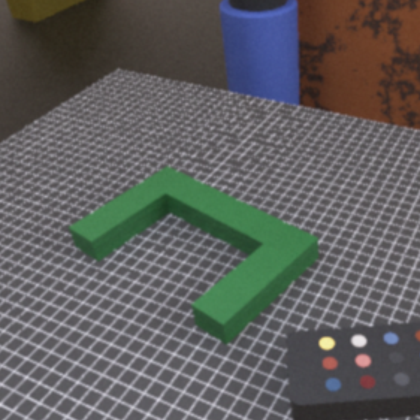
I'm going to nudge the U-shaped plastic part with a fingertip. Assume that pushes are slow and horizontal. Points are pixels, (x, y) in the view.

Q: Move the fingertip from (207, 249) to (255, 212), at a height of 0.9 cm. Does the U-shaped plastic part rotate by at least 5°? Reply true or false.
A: true
